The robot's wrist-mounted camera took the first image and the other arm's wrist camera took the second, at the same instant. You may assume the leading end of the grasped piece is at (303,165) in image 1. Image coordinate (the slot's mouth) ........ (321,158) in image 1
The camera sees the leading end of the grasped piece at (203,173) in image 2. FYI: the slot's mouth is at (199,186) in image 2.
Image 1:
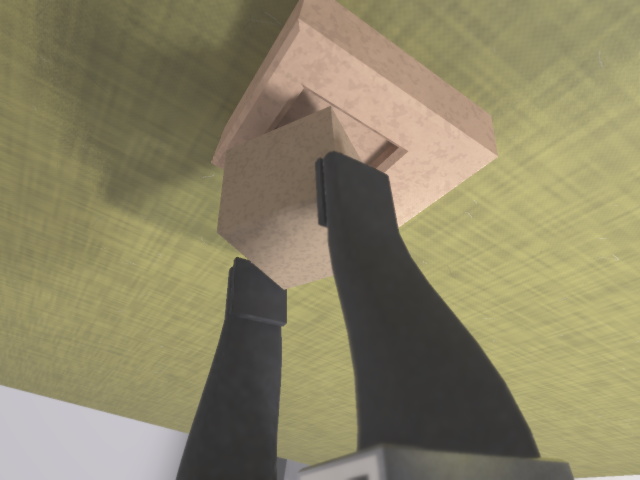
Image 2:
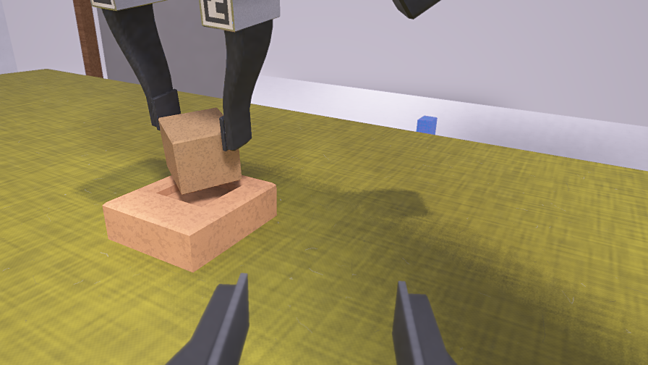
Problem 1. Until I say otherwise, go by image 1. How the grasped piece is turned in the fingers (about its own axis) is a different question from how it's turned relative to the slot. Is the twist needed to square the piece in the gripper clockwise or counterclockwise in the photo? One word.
counterclockwise
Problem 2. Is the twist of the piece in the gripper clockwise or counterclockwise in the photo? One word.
clockwise
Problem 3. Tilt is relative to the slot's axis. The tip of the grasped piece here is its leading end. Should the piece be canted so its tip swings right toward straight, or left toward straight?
Right
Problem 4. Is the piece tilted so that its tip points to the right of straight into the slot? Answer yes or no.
no
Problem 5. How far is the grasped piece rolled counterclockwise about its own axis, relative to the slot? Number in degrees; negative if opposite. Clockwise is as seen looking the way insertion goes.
-32
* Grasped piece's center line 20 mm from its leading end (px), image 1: (305,217)
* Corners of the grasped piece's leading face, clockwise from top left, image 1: (230,149), (328,107), (370,179), (284,210)
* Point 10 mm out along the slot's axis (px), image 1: (317,181)
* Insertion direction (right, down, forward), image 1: [0.13, -0.80, 0.59]
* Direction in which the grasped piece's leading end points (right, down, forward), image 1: [-0.04, -0.81, 0.58]
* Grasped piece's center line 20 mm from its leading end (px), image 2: (199,141)
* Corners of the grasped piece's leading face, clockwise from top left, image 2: (169,167), (221,155), (239,180), (183,194)
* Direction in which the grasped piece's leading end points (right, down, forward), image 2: [-0.02, 0.84, 0.54]
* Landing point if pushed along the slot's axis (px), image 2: (204,183)
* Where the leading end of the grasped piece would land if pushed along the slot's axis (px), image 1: (306,152)
